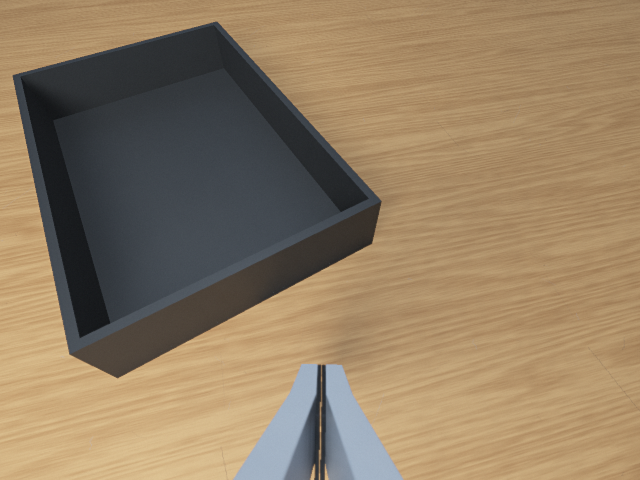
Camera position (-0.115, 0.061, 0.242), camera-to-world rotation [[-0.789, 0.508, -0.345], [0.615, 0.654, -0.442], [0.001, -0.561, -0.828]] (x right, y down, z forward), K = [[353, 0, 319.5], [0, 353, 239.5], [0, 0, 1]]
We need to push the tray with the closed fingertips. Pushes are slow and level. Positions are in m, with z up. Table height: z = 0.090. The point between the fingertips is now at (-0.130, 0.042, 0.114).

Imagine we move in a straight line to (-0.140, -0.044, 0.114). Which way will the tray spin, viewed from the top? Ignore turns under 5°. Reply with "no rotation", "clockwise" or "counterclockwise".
no rotation

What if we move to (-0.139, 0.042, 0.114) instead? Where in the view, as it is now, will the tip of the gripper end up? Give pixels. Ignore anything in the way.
(340, 377)

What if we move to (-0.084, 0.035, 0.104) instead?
(195, 475)

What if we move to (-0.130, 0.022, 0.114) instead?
(287, 347)
